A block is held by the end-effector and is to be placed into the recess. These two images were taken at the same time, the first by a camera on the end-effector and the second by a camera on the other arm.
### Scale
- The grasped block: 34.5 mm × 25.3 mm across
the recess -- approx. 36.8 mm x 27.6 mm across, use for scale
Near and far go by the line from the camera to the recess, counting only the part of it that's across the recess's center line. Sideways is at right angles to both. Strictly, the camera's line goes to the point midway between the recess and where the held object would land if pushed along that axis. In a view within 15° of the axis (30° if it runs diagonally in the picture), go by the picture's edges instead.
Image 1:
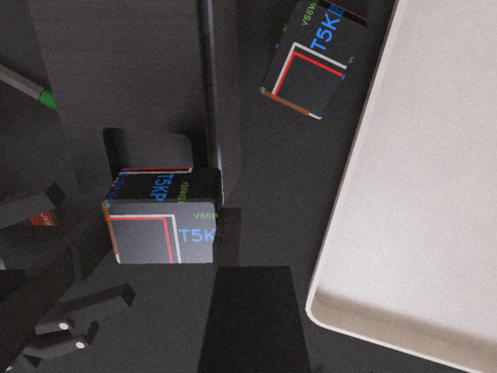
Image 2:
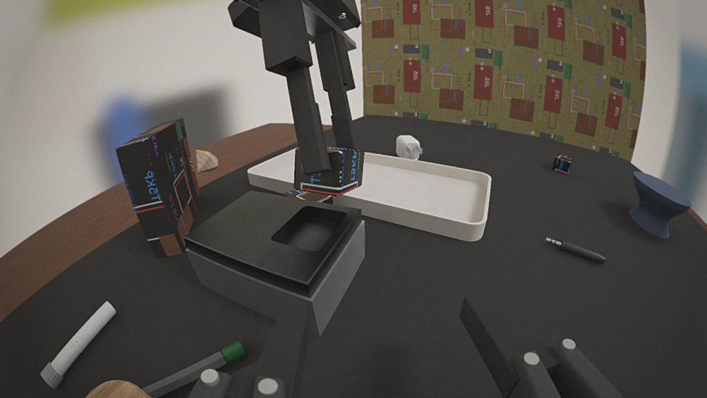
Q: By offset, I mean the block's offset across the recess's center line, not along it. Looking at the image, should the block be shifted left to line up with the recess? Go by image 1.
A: Yes
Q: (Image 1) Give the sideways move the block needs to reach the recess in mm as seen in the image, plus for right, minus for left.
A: -15.2 mm
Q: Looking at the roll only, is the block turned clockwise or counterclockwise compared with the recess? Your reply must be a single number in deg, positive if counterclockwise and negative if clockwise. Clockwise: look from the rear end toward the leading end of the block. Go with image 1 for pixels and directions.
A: 0
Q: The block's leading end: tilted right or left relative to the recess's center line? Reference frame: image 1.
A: left
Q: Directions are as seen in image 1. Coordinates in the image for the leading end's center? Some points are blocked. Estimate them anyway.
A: (174, 198)
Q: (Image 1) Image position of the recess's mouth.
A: (149, 163)
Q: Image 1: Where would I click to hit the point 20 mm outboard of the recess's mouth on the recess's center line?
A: (122, 189)
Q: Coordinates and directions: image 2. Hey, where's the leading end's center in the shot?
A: (329, 187)
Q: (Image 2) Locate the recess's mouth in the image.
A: (310, 225)
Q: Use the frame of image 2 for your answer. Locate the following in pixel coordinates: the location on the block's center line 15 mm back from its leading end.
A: (331, 159)
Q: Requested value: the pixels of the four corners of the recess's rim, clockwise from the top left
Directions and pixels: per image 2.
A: (268, 239), (305, 205), (348, 212), (317, 252)
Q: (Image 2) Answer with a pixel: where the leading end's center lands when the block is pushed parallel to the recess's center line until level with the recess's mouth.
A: (331, 211)
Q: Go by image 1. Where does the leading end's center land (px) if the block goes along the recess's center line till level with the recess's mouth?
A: (190, 178)
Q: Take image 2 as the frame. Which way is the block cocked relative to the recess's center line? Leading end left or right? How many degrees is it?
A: 8° left
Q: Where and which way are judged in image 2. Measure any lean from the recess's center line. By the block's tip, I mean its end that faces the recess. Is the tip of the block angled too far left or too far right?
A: Too far left
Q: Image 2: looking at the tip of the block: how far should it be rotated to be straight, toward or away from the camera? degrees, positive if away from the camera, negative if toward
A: +13°
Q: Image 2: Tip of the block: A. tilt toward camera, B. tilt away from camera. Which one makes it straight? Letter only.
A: B
